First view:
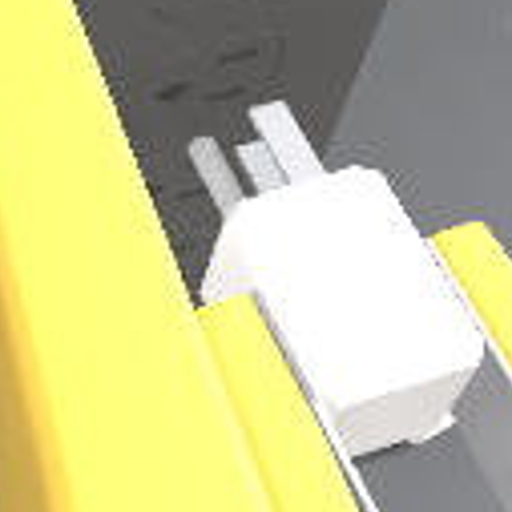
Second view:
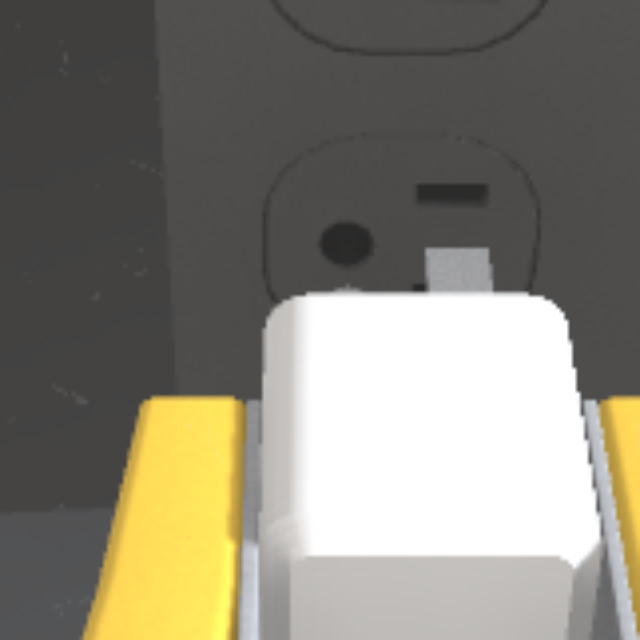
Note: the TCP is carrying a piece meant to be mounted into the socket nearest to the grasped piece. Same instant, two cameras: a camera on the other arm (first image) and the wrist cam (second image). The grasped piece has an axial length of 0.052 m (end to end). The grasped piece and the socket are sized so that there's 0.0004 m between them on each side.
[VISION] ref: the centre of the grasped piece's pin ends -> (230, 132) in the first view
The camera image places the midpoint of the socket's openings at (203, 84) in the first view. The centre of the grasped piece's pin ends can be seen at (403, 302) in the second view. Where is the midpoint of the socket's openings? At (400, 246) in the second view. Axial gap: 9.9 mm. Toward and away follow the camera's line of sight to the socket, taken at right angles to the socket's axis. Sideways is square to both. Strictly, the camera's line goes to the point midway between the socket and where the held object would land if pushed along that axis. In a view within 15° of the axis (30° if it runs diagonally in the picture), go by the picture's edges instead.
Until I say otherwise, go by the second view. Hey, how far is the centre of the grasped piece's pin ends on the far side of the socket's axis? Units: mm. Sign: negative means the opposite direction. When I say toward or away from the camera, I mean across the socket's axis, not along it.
0.3
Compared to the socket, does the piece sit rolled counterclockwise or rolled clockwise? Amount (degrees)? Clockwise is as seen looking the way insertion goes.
0°
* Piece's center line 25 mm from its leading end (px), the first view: (302, 261)
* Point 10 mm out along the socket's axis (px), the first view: (230, 132)
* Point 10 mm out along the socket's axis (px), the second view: (403, 301)
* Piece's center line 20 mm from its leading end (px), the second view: (411, 426)
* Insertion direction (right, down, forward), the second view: [0.00, -0.66, 0.75]
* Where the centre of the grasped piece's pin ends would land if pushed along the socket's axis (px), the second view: (400, 248)
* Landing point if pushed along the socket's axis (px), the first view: (203, 85)
